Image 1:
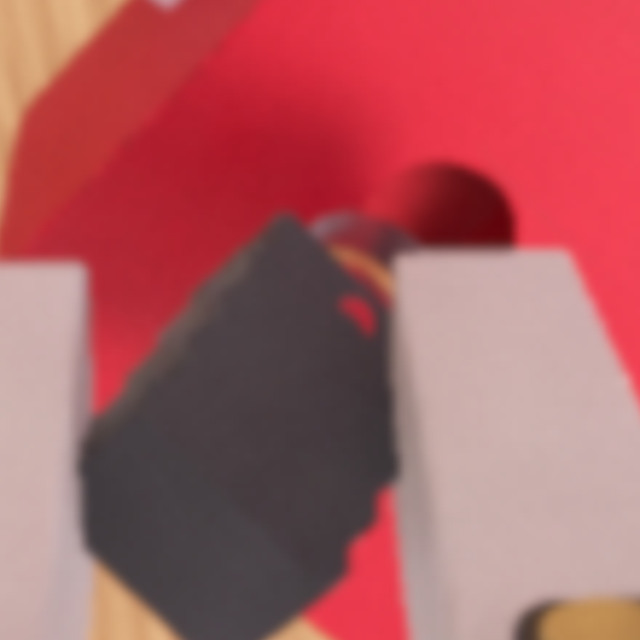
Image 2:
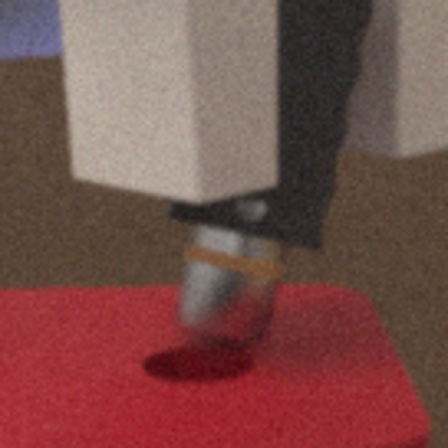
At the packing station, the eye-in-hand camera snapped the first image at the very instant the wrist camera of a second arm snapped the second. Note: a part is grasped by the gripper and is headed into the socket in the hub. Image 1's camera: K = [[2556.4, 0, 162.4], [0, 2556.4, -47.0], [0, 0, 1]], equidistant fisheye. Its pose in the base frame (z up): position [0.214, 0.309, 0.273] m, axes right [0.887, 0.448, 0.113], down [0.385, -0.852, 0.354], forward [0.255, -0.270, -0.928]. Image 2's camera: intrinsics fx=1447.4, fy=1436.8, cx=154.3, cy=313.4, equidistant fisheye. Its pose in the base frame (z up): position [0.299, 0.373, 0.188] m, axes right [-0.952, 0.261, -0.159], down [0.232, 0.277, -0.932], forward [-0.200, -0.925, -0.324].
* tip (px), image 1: (363, 276)
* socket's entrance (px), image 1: (437, 236)
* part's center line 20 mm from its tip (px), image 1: (260, 430)
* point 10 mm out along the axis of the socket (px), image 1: (452, 308)
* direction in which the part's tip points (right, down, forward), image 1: [0.33, -0.28, 0.90]
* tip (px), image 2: (219, 332)
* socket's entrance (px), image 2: (197, 364)
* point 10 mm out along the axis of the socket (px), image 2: (196, 250)
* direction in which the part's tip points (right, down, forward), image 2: [-0.21, 0.97, 0.07]
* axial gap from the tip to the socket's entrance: 1 mm
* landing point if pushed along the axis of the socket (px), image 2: (219, 347)
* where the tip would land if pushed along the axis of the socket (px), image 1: (361, 266)
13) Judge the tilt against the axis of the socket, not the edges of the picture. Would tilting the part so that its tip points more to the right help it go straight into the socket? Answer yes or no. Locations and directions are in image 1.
no
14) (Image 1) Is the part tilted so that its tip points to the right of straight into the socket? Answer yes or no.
yes
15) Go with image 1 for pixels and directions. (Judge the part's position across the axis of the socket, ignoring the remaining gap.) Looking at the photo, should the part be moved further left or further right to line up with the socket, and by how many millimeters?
Further right, 5 mm
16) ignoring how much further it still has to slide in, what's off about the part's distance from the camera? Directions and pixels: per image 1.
it's too far
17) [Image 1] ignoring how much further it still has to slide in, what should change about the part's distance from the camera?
make it closer
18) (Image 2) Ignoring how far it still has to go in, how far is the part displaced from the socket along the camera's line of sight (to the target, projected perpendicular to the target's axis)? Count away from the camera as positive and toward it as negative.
+4 mm
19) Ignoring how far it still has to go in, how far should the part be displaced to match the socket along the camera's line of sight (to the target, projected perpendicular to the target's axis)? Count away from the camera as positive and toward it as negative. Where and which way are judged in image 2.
-4 mm
